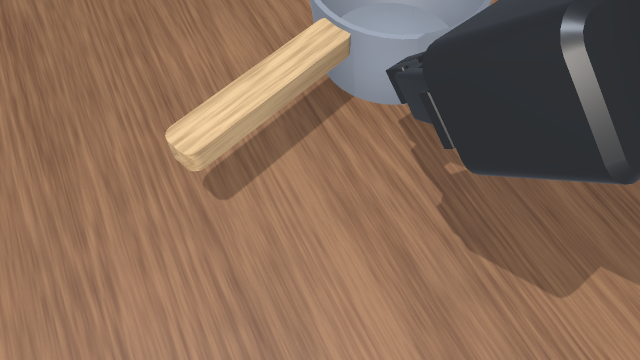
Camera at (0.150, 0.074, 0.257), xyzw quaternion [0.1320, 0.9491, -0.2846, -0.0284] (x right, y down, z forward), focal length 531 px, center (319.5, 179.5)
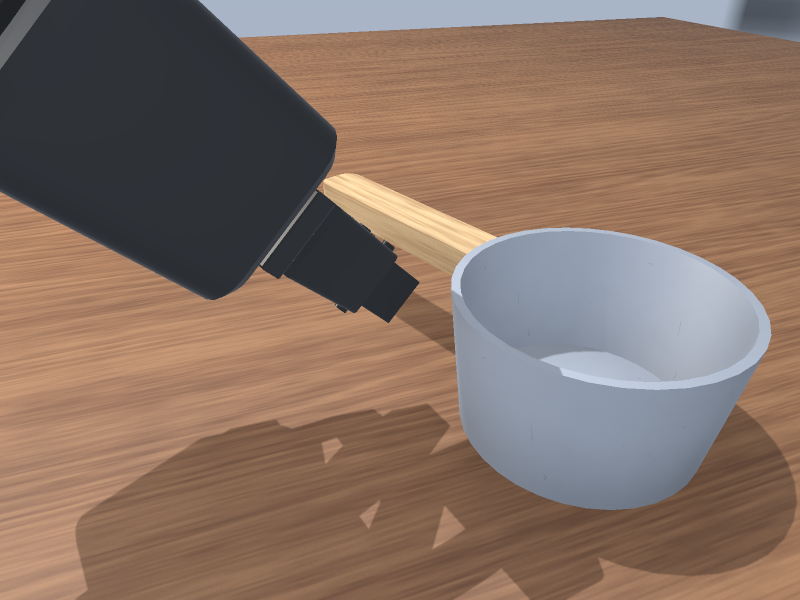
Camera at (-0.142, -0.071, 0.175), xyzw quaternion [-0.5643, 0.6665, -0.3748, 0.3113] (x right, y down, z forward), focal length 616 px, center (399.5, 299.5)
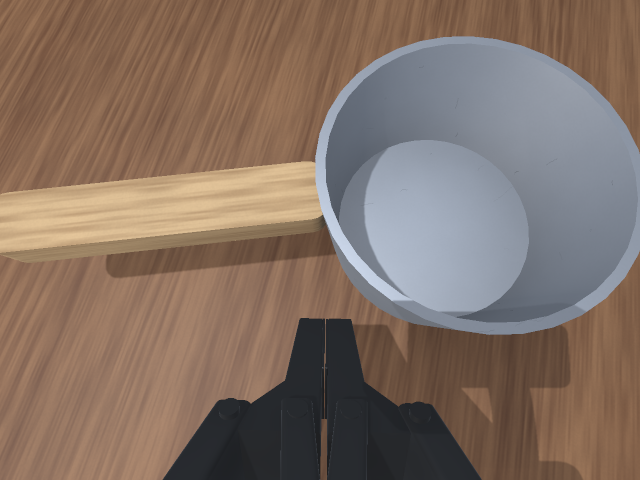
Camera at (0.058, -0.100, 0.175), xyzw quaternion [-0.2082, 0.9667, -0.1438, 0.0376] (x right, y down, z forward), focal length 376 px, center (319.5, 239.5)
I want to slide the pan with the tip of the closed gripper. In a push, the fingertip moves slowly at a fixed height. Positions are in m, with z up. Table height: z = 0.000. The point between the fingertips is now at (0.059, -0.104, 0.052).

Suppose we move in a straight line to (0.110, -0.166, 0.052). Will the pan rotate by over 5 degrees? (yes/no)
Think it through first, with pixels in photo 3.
The push goes from (325, 343) to (269, 129).
In photo 3, it goes mostly up.
The center of mass is at (426, 208). Projected to the push's height, it's at (446, 179).
The push's line passes left of the center of mass.
Pushing up, left of the center of mass, turns it clockwise.
Answer: yes

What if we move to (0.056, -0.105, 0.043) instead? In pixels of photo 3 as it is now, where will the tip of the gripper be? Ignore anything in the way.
(335, 345)

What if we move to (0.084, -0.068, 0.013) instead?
(232, 403)
